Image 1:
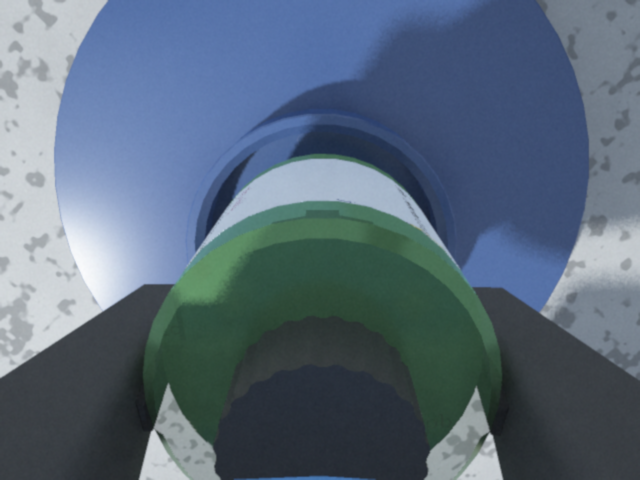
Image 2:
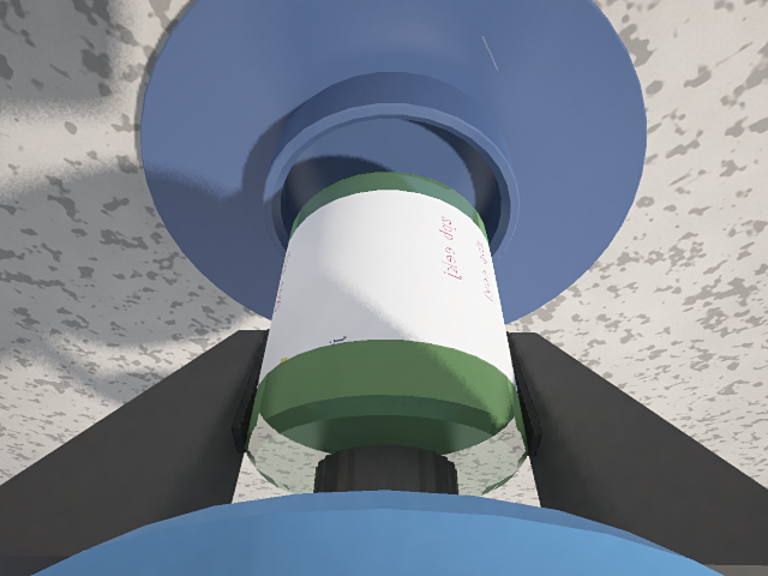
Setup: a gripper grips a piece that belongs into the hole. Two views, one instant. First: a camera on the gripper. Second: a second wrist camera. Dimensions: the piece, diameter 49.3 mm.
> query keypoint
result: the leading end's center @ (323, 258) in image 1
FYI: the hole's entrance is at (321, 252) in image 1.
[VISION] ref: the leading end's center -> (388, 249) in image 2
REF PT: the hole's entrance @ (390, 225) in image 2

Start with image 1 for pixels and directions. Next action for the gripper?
It's lined up and straight, so push it straight in.
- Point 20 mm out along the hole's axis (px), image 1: (320, 283)
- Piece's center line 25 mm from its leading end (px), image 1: (322, 303)
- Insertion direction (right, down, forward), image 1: [0.01, -0.30, 0.95]
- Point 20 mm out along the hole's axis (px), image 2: (390, 281)
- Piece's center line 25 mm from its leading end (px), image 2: (387, 328)
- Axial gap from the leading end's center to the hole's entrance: 7.8 mm
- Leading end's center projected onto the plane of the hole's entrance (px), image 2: (388, 228)
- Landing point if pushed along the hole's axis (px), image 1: (323, 248)
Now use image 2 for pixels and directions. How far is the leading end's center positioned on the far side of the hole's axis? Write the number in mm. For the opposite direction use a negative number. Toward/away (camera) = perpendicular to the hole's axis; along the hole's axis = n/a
1.1
